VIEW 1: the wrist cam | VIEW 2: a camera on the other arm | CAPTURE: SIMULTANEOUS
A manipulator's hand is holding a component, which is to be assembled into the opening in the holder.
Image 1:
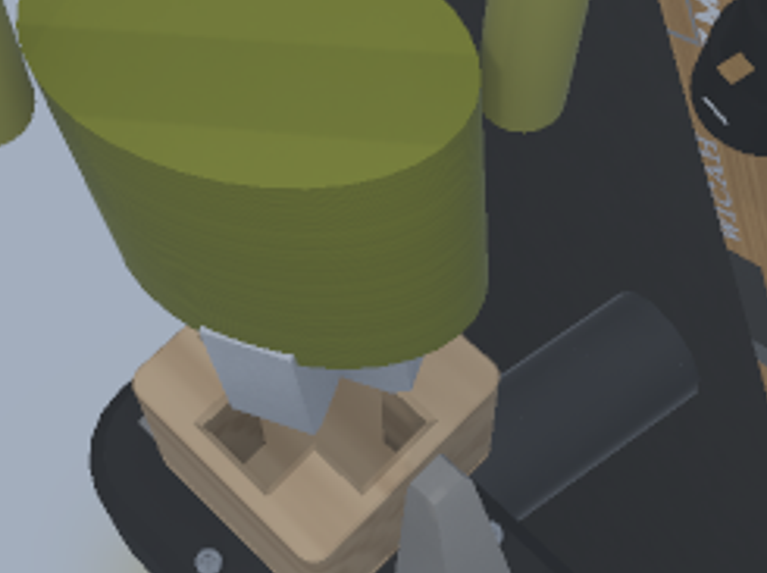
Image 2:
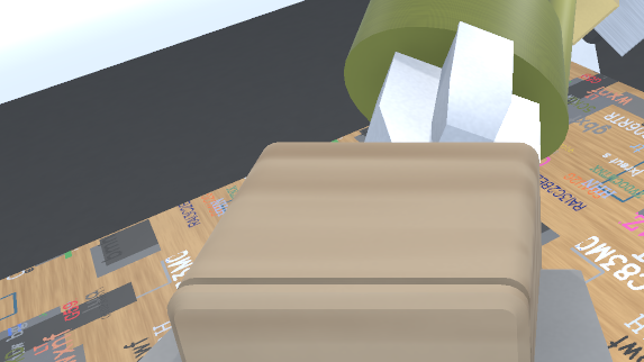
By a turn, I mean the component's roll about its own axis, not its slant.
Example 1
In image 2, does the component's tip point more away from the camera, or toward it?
toward

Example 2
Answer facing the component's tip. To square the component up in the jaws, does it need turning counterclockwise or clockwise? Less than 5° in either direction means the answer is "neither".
clockwise
